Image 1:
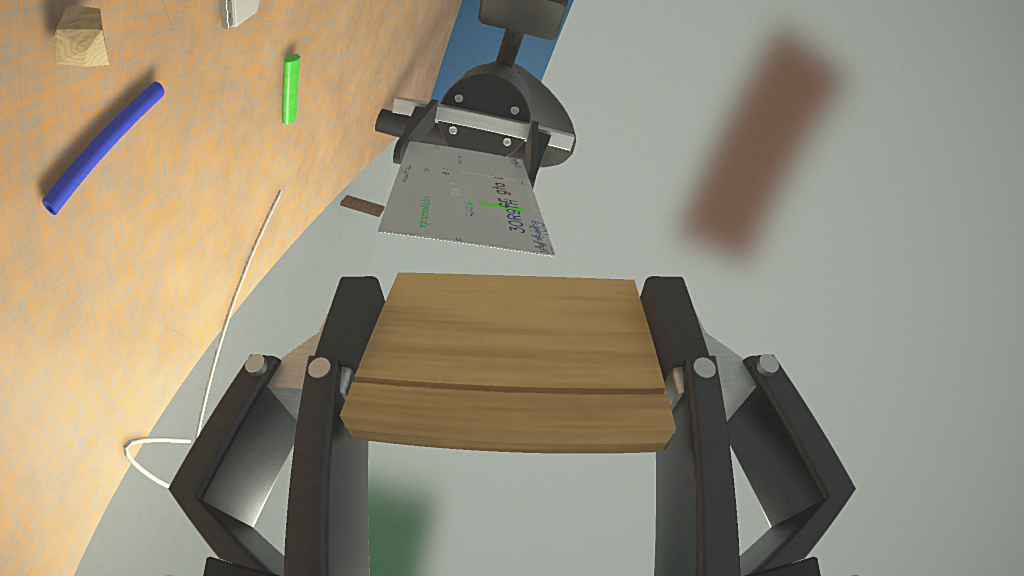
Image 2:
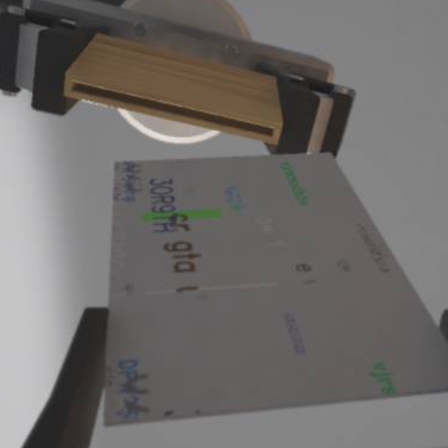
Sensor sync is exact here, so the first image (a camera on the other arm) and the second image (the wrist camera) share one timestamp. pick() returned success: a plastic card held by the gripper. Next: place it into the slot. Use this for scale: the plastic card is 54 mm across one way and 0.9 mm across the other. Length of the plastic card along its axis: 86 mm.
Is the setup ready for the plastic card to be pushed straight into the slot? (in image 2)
Not yet. Tilt the plastic card's rear end 8.1 deg to the left, pivoting on its leading end. Turn it 12.7 deg clockwise, as seen from its rear end. Shift the plastic card 14.7 mm to the left and 2.0 mm nearer to the camera. Then guide it straight in.
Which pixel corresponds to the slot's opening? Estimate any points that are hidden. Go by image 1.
(515, 285)
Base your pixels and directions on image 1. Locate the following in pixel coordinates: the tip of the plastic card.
(468, 243)
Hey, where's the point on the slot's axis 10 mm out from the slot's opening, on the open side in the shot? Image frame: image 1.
(516, 264)
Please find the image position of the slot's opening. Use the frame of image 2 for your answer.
(175, 110)
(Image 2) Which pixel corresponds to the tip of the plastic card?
(225, 158)
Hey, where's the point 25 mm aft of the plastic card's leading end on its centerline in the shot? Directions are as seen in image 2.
(238, 205)
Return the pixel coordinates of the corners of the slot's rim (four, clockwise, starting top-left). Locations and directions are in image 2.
(72, 81), (274, 128), (272, 136), (71, 90)
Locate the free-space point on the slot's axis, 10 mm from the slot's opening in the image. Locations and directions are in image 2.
(171, 122)
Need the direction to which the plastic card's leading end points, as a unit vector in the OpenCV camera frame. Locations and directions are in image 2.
[-0.16, -0.58, 0.80]
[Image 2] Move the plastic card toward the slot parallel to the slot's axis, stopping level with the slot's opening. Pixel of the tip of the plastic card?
(226, 126)
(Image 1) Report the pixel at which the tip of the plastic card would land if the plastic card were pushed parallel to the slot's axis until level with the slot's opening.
(457, 288)
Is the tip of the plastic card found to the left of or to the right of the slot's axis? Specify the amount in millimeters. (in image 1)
14.4 mm left
